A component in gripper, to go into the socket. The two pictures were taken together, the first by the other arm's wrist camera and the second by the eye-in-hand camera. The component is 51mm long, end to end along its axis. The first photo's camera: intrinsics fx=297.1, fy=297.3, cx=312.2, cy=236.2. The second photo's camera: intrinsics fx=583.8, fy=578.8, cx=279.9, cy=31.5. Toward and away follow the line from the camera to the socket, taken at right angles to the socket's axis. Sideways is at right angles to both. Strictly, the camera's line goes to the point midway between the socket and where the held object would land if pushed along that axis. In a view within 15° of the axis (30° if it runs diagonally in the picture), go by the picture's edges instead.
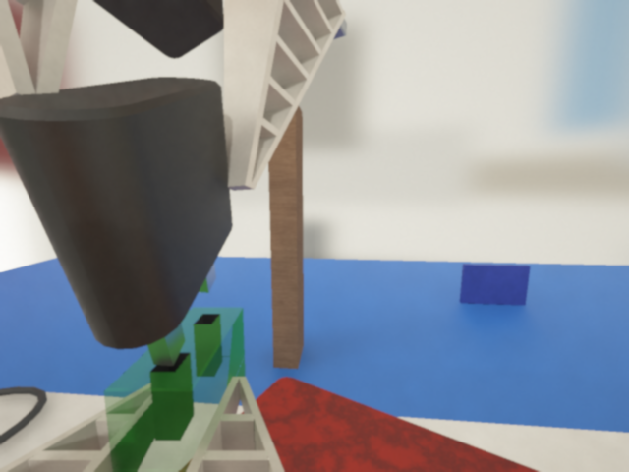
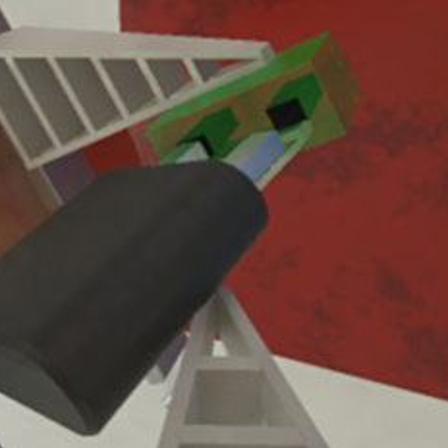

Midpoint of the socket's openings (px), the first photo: [191, 337]
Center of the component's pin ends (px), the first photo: [190, 315]
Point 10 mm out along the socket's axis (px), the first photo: [189, 298]
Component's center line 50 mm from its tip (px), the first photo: [144, 92]
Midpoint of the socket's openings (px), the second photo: [239, 132]
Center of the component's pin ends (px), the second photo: [230, 144]
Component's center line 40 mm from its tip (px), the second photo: [63, 306]
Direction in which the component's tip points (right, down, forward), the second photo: [0.54, -0.45, 0.71]
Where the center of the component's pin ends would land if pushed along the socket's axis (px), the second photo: [239, 132]
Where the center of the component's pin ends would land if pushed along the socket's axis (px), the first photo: [191, 337]

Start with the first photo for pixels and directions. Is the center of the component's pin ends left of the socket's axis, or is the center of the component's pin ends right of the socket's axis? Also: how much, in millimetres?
0 mm

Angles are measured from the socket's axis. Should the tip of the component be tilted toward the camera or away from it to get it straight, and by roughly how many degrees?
Toward the camera, 23°

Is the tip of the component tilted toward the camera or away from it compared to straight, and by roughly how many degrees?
Away from the camera, 23°

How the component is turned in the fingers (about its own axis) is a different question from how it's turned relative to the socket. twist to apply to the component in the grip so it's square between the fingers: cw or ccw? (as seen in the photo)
cw
